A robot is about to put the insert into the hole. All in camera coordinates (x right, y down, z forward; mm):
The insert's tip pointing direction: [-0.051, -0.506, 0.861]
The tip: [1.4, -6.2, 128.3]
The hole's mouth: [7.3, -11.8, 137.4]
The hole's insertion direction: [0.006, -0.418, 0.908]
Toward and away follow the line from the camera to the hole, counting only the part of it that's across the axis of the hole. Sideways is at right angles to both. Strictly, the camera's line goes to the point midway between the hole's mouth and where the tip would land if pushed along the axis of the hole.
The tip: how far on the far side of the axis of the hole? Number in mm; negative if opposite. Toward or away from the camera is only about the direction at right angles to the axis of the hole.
0.8

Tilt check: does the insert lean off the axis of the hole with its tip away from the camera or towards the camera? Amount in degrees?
Towards, 6°

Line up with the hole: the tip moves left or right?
Right

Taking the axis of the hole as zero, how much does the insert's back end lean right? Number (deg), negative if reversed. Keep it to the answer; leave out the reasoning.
3
